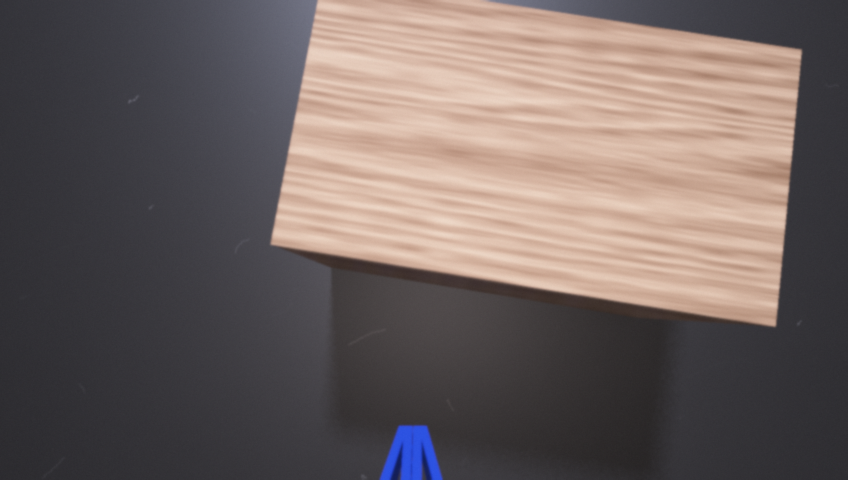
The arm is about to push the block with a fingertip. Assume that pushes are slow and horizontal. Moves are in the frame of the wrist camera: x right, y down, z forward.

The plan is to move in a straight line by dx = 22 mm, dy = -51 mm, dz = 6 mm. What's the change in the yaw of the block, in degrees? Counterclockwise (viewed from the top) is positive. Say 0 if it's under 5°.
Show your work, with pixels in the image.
The push goes from [412, 435] to [500, 225].
In the image, it goes mostly up.
The center of mass is at [513, 183]. Projected to the push's height, it's at [522, 170].
The push's line passes through the center of mass.
Pushing up, through the center of mass, slides it with almost no turn.
Answer: 0
